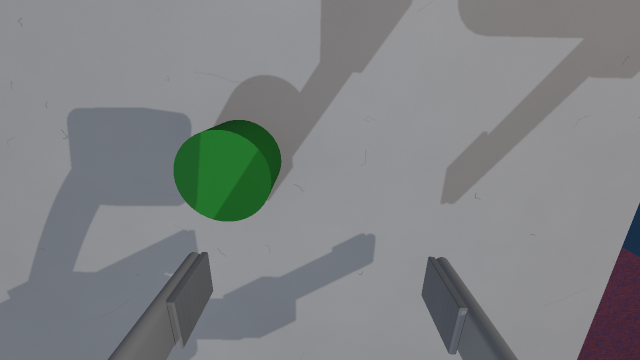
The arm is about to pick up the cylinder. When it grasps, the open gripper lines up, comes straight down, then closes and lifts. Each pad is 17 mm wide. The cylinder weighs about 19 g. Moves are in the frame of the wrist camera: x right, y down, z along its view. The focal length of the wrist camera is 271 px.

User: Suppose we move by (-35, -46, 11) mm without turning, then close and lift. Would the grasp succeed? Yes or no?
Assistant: Yes

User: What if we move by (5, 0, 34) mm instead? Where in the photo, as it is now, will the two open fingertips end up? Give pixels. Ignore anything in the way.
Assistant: (250, 247) and (407, 250)
